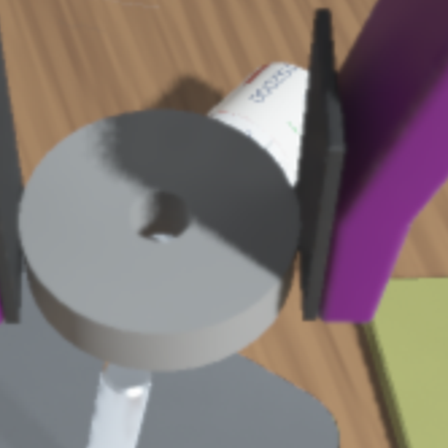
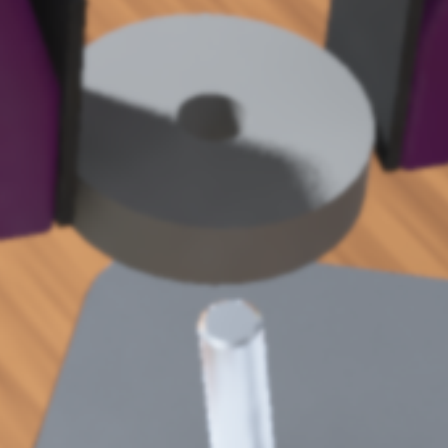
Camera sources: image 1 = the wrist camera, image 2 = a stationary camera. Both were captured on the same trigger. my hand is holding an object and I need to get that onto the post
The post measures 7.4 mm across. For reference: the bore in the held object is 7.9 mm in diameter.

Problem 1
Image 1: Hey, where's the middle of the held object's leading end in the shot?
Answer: (160, 258)

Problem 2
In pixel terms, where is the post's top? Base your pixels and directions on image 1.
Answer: (127, 372)

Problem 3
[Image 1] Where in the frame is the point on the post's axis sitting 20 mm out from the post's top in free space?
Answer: (146, 286)

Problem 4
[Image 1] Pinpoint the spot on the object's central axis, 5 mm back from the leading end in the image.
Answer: (160, 234)

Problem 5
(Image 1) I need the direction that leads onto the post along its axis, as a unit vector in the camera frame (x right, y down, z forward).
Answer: [-0.18, 0.48, 0.86]

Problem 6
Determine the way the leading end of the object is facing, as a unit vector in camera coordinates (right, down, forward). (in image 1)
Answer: [-0.02, 0.44, 0.90]

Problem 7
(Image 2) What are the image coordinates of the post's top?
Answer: (230, 321)

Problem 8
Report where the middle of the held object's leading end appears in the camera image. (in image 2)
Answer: (207, 174)

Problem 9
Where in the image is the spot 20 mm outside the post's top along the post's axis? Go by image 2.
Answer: (219, 207)

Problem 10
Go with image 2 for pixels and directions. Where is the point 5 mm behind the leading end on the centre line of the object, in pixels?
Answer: (210, 141)

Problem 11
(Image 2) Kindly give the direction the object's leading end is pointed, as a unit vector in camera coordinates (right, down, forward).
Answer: [-0.11, 0.77, 0.62]

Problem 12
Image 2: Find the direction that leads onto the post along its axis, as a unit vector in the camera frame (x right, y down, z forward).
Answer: [0.02, 0.71, 0.70]

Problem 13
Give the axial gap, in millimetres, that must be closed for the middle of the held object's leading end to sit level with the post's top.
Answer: 25.9 mm

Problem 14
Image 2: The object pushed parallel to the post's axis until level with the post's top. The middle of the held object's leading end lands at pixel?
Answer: (222, 324)

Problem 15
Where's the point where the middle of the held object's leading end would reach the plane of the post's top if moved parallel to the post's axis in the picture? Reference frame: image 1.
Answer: (134, 372)

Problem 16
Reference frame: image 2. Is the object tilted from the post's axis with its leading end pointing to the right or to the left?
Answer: left

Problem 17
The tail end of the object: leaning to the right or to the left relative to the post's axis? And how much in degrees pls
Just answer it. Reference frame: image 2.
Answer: right, 8°

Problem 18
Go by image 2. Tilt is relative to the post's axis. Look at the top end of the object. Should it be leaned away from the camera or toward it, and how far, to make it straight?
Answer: Toward the camera, 5 degrees

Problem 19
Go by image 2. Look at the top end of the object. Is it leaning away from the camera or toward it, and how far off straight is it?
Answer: Away from the camera, 5 degrees

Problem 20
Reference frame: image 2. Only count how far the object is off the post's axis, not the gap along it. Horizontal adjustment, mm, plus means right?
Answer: 1.0 mm

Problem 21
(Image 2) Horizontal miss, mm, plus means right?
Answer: -1.0 mm

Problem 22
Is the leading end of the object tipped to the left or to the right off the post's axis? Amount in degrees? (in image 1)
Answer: right, 9°

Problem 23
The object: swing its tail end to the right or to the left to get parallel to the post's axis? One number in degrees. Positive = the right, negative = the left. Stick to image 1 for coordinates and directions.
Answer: 9
